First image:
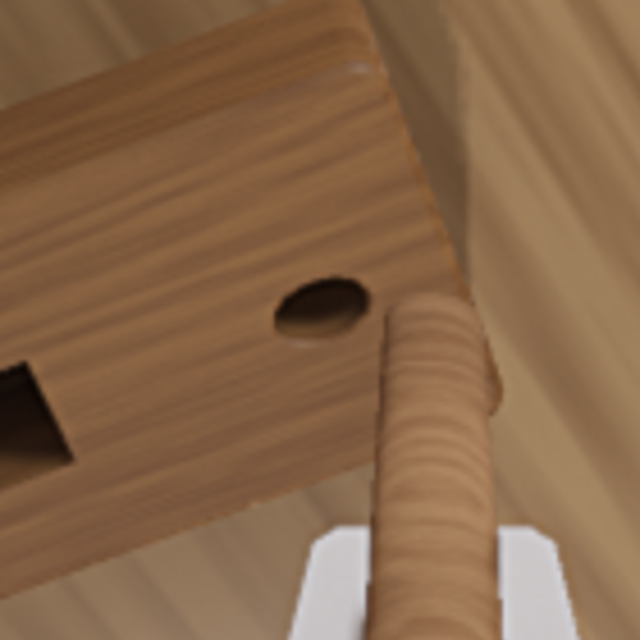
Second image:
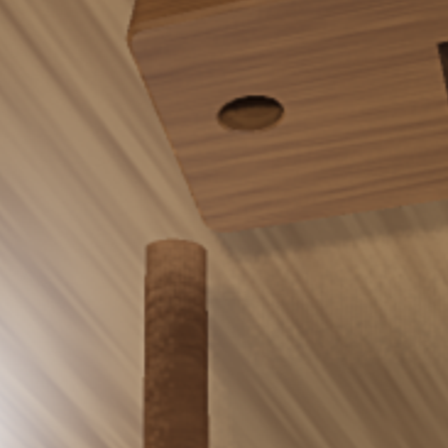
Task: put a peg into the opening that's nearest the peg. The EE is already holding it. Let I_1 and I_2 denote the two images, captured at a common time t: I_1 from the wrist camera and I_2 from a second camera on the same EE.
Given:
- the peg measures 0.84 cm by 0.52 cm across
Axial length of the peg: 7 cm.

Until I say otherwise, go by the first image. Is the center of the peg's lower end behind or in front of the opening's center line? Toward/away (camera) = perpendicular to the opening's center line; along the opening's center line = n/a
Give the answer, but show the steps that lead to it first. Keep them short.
The first image: leading end at (434, 322), opening at (321, 311)
The second image: leading end at (176, 250), opening at (250, 115)
Let g be the gap along the axis, d the offset away from the first image's camera, and s the offset to the right in the first image
s ≈ 9.4 mm
In the first image it looks 2.9 mm out along the axis: 0.44 g + 0.9 d - 0.04 s = 2.9
In the second image it looks 19.0 mm out along the axis: 0.65 g - 0.73 d + 0.22 s = 19.0
Solving: g = 19.5 mm, d = -5.9 mm
Answer: in front
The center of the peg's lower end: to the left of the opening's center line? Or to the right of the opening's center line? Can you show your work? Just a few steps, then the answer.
Leading end at (434, 322), opening at (321, 311)
Gap along the axis ≈ 19.6 mm
Pushed straight in, it lands at (405, 230)
Its miss has a component of 101.7 px to the right
Scale that way ≈ 10.87 px/mm
Offset = 101.7 / 10.87 = 9.4 mm
Answer: right
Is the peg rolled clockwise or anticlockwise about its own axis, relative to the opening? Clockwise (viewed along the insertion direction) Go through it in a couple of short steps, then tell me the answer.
Across its leading end, its midline runs from (385, 316) to (482, 328)
Matched to the opening, that would run from (387, 338) to (480, 307)
So it's rolled about 27° clockwise
Answer: clockwise
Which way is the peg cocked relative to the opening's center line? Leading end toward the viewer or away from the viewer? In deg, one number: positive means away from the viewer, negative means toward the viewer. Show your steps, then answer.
If it were straight, the peg would be seen about 27° from end-on
It's seen about 17° from end-on
Its rear end leans 27 - 17 = 10° toward the viewer, so its leading end points away from the viewer
Answer: 10
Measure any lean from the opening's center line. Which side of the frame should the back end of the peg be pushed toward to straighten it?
Right
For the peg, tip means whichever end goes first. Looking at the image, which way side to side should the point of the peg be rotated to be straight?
Left
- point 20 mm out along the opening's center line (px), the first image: (343, 412)
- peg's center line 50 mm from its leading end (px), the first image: (433, 550)
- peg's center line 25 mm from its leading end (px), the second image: (176, 412)
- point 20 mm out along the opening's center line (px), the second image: (235, 216)
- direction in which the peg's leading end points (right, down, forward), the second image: [0.00, -0.91, 0.42]
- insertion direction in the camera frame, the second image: [0.13, -0.82, 0.55]
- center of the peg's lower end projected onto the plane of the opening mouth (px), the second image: (194, 152)
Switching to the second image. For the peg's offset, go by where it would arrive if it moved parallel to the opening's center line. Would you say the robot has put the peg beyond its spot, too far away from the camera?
Yes
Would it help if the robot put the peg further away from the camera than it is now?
No
